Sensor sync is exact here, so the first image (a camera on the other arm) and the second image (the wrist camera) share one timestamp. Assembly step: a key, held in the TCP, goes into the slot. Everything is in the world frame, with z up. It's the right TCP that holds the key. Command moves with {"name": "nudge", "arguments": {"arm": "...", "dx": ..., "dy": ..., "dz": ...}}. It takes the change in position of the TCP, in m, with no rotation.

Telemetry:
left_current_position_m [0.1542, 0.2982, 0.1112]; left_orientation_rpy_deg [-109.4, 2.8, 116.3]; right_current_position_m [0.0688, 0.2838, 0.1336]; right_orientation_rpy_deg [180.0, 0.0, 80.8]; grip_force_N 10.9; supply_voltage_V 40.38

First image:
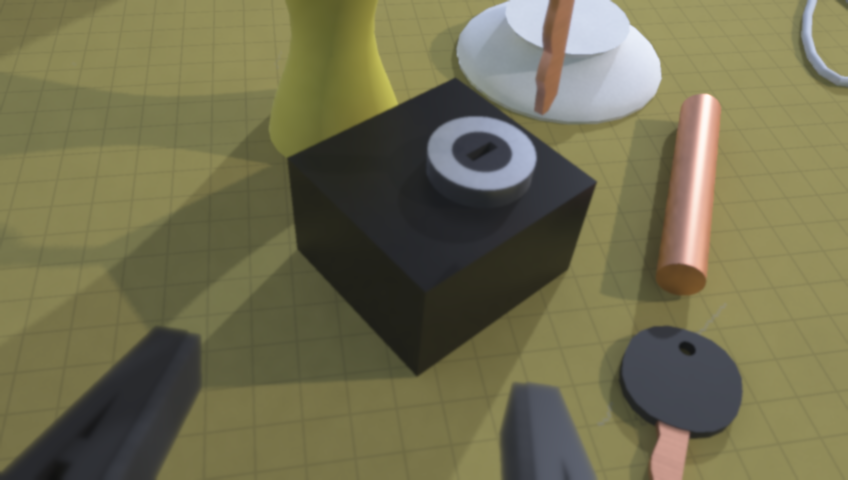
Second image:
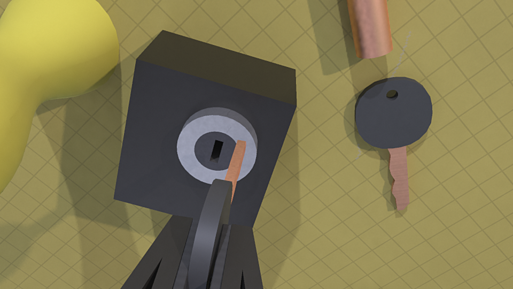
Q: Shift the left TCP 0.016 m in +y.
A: {"name": "nudge", "arguments": {"arm": "left", "dx": 0.0000, "dy": 0.0160, "dz": 0.0000}}

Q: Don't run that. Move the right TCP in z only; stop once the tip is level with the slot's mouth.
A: {"name": "nudge", "arguments": {"arm": "right", "dx": 0.0000, "dy": 0.0000, "dz": -0.0104}}
